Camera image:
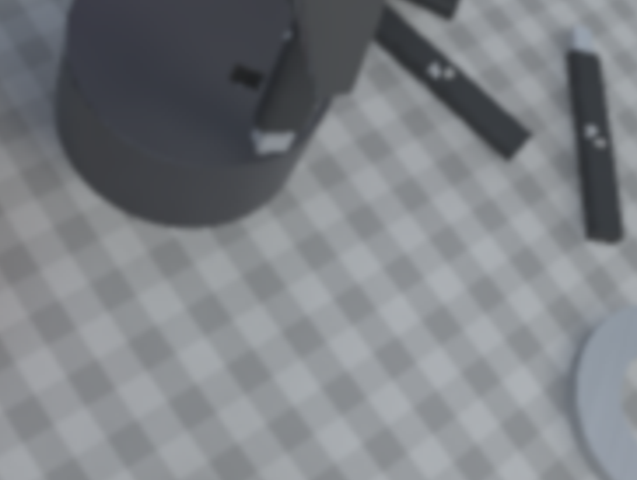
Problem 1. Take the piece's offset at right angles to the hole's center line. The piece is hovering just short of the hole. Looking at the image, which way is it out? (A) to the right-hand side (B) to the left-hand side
A
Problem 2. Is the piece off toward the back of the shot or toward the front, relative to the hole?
Toward the front
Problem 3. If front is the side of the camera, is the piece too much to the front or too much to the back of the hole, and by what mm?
Too much to the front, 15 mm.
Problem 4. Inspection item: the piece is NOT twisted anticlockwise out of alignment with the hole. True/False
False
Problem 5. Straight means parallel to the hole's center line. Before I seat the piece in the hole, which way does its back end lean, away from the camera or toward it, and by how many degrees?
Toward the camera, by 3 degrees.
